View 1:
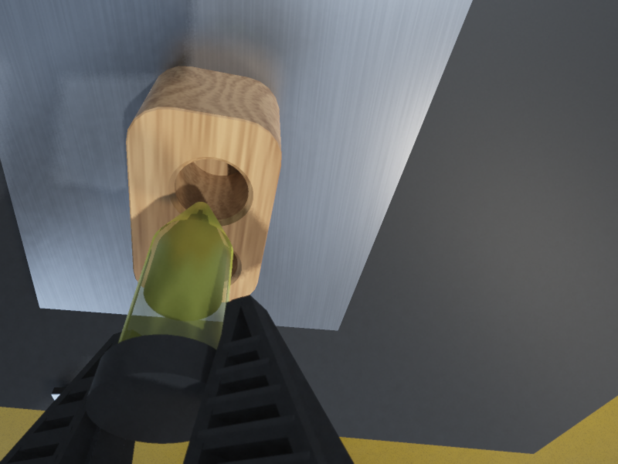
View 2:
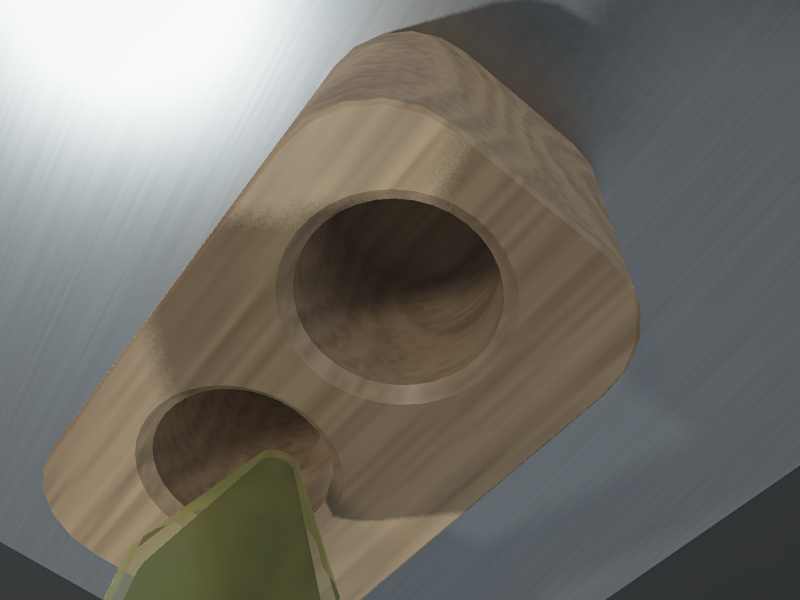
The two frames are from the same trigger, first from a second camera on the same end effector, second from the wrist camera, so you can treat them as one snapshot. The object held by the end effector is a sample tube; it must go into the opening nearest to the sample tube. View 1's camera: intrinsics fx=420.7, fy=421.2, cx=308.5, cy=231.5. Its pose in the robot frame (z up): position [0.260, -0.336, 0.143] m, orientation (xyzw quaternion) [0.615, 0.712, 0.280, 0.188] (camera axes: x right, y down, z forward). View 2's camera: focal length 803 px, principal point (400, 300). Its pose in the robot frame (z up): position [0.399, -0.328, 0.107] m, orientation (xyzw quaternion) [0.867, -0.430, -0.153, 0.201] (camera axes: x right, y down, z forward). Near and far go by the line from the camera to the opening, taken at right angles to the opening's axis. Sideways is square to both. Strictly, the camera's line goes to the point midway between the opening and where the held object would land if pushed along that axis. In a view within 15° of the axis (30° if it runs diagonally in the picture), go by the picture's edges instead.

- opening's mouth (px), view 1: (211, 194)
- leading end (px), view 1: (201, 209)
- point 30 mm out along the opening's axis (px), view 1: (198, 263)
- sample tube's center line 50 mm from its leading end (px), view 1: (172, 349)
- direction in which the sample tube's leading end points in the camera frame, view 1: [-0.08, -0.63, 0.77]
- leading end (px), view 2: (276, 468)
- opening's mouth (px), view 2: (239, 472)
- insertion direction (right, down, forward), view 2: [0.09, -0.48, 0.87]
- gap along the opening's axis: 1.4 mm
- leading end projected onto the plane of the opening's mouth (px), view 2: (279, 459)
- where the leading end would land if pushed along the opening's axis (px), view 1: (202, 206)

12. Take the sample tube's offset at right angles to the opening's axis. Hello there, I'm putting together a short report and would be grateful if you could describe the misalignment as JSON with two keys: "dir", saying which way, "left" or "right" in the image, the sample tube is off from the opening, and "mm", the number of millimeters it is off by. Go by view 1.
{"dir": "left", "mm": 2.0}

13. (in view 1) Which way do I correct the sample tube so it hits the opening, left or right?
right

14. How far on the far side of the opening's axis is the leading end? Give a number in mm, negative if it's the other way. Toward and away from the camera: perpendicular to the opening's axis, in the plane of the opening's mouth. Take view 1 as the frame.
5.1
